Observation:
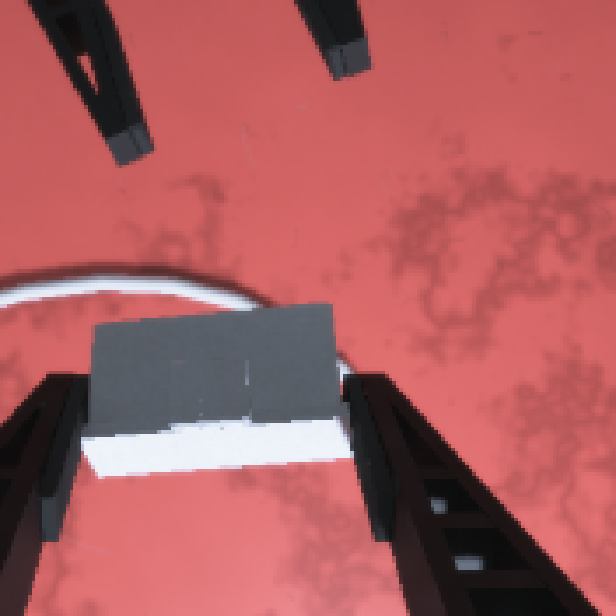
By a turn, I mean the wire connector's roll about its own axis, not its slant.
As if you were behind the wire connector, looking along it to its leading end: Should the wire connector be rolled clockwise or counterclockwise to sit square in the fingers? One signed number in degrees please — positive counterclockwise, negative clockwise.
-8.6

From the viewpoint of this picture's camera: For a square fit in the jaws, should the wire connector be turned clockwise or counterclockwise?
clockwise

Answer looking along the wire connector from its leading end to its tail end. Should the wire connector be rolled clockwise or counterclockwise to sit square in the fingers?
counterclockwise
